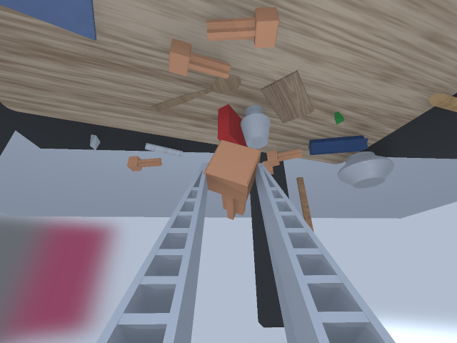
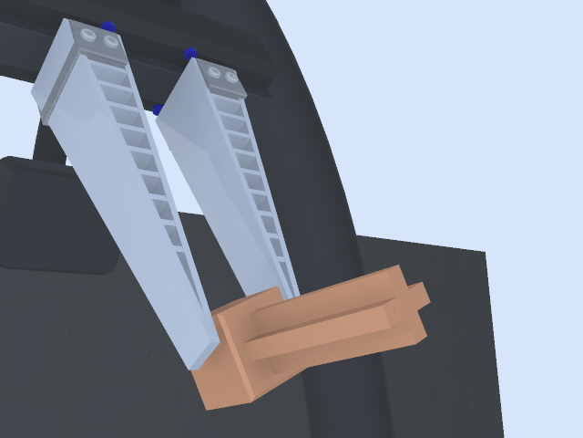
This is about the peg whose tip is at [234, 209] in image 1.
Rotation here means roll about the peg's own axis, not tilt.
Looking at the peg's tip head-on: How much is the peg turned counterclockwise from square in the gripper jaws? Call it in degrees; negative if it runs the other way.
21
